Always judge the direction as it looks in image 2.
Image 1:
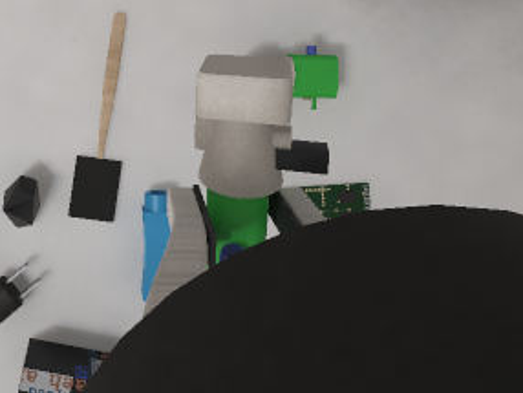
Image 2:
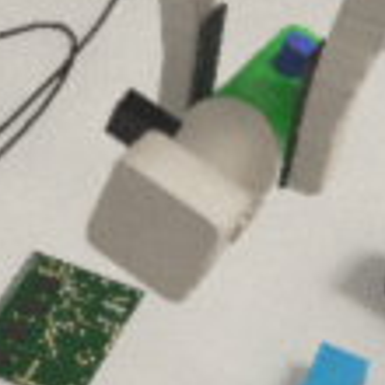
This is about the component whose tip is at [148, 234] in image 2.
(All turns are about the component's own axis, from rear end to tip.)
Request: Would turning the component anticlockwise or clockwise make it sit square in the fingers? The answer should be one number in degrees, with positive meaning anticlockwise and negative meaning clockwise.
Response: +15.1
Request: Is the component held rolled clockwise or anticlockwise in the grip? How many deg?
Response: 15.1° clockwise
